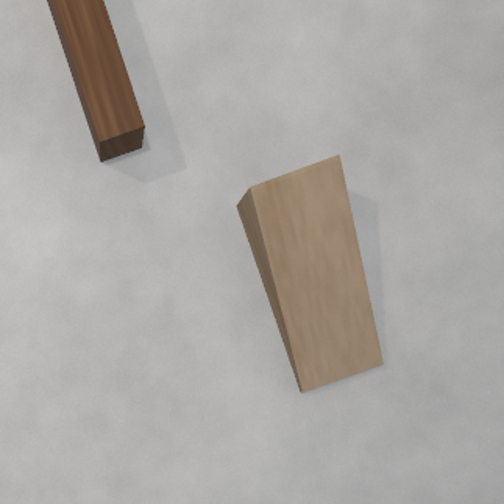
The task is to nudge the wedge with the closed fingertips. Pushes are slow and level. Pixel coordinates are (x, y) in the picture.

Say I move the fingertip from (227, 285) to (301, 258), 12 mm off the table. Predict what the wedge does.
It slides along with almost no turn.
